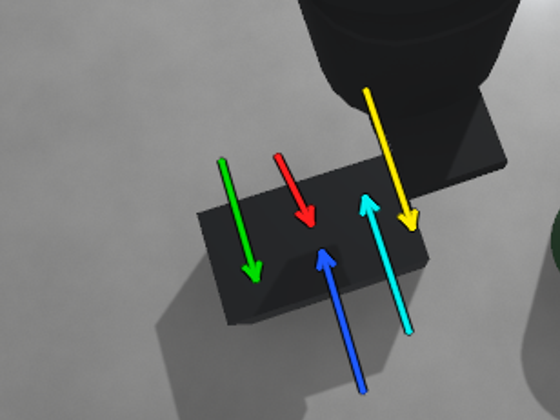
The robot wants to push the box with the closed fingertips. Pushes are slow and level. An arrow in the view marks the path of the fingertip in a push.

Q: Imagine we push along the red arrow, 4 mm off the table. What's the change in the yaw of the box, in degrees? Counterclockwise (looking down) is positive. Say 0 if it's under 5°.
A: 0
